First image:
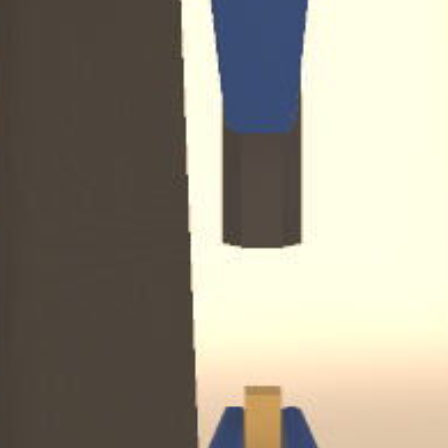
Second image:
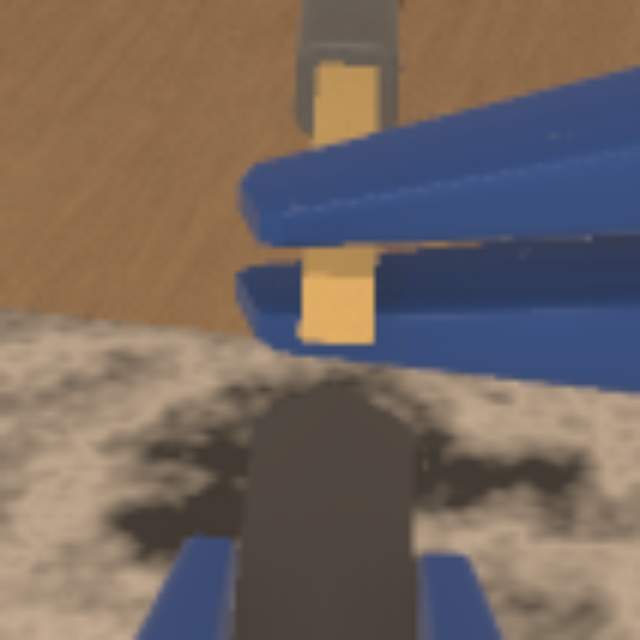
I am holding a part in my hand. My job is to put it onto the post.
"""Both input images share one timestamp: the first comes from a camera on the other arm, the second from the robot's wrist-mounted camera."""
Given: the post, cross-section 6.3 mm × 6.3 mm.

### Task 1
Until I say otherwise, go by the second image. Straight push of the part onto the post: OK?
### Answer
Yes. It's lined up and straight, so slide it straight on.
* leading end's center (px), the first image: x=262, y=244
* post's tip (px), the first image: x=262, y=390
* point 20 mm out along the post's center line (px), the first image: x=262, y=276
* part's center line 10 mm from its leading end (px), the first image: x=261, y=187
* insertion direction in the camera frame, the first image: [0.01, 1.00, 0.01]
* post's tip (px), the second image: x=337, y=310
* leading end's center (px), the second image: x=331, y=460
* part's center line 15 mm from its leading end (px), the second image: x=326, y=567
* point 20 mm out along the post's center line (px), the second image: x=332, y=424
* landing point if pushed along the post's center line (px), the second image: x=337, y=310
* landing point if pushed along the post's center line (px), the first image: x=262, y=390
